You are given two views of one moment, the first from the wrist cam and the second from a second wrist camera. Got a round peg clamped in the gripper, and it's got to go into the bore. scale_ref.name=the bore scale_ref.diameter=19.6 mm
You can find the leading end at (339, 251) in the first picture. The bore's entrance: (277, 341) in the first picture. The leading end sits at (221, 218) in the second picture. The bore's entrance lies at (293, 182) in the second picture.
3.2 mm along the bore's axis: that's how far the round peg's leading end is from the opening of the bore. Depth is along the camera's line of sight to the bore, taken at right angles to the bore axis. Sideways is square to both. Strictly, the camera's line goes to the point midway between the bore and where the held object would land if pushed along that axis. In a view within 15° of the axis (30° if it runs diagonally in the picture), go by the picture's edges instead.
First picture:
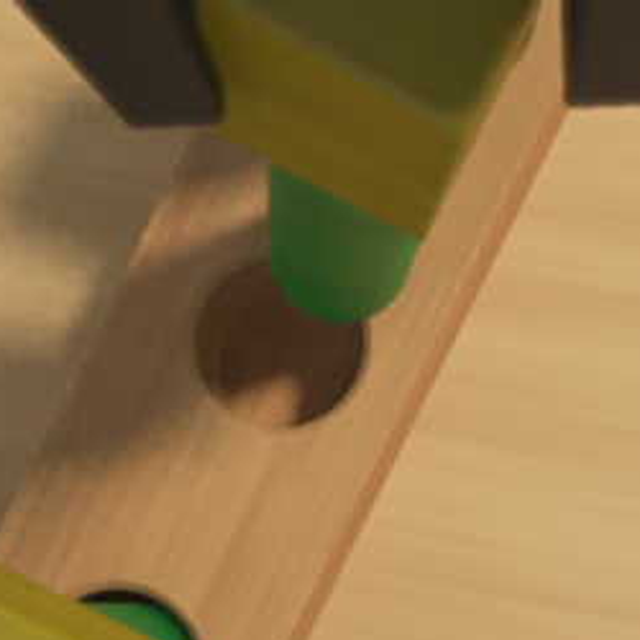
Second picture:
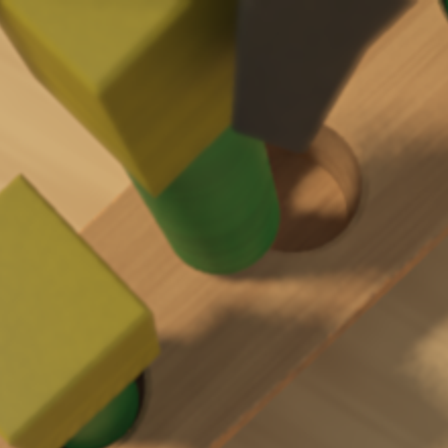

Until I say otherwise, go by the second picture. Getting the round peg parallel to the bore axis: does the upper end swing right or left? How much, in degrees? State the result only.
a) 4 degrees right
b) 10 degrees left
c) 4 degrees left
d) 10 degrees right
d

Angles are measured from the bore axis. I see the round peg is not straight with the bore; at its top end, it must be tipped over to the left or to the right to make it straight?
It must be tipped to the right.

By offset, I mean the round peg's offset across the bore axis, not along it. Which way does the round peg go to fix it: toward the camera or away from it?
Away from the camera, 7.8 mm.

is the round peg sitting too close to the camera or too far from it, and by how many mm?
too close to the camera, 7.8 mm

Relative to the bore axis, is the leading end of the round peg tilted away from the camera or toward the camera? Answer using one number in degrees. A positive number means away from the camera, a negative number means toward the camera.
0

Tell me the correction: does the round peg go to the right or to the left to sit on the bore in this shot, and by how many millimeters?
To the right, 8.9 millimeters

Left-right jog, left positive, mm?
-8.9 mm

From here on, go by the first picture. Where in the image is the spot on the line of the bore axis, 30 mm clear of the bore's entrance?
(224, 273)

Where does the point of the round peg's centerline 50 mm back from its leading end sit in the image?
(377, 47)

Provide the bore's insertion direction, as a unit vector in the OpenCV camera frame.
[0.04, 0.00, 1.00]

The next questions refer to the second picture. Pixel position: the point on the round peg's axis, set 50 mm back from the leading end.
(145, 35)

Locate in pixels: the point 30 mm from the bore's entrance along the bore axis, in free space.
(318, 91)

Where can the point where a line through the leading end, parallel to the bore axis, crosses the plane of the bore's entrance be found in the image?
(221, 225)

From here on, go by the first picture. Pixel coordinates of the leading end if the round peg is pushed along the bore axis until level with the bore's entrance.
(343, 259)
